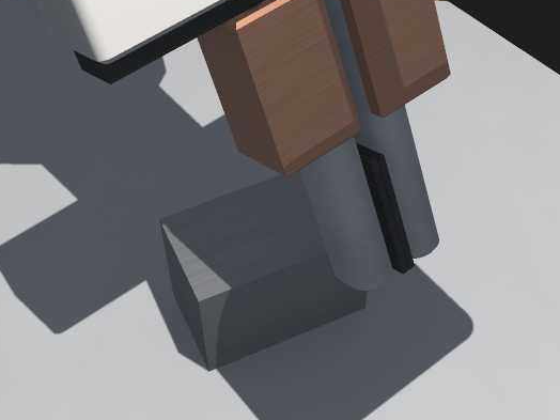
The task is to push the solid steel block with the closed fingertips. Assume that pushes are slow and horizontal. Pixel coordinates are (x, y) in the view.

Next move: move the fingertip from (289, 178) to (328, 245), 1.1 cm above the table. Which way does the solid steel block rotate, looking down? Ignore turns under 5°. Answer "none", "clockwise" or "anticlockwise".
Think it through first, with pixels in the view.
In the view, it goes mostly down.
The center of mass is at (267, 265). Projected to the push's height, it's at (267, 283).
The push's line passes right of the center of mass.
Pushing down, right of the center of mass, turns it clockwise.
Answer: clockwise
